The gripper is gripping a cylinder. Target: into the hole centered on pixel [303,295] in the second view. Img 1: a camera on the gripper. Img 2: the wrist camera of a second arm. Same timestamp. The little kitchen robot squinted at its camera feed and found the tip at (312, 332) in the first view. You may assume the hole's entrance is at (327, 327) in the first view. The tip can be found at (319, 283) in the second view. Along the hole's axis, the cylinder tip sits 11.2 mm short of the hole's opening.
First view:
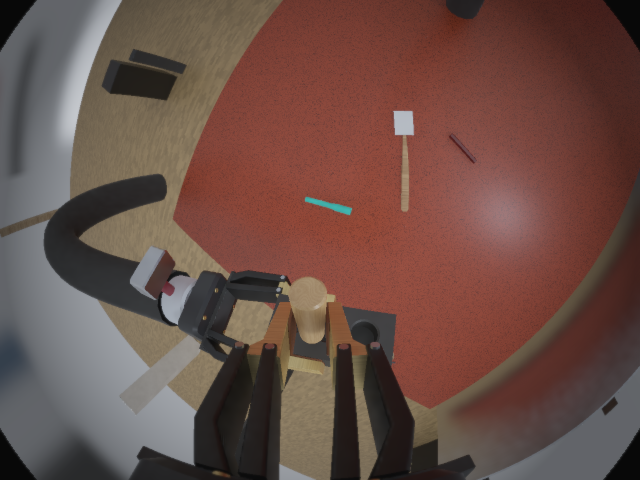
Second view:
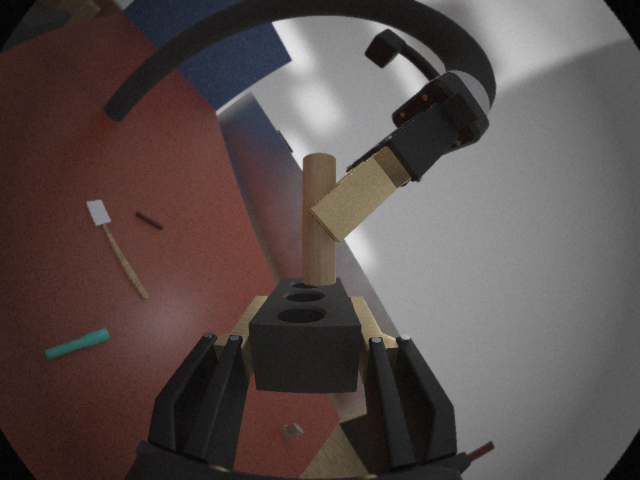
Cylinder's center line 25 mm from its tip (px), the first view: (311, 323)
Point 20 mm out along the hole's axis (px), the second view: (303, 267)
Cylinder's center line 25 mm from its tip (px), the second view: (319, 244)
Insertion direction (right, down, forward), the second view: [0.00, 1.00, 0.04]
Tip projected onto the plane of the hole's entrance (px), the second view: (319, 300)
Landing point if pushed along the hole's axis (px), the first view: (312, 335)

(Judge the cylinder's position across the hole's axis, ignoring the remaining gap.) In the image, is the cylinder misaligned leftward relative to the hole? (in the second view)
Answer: No

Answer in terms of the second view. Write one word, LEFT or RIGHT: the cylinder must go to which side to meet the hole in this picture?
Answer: LEFT

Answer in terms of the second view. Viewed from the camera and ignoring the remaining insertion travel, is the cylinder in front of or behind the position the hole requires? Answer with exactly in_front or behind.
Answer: in_front

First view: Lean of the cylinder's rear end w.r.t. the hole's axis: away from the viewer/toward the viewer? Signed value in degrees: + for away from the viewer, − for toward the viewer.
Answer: 0

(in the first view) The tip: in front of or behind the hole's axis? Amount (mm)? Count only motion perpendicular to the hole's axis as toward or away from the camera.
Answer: 8 mm in front

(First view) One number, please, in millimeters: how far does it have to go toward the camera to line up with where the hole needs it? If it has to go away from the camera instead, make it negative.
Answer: -8 mm
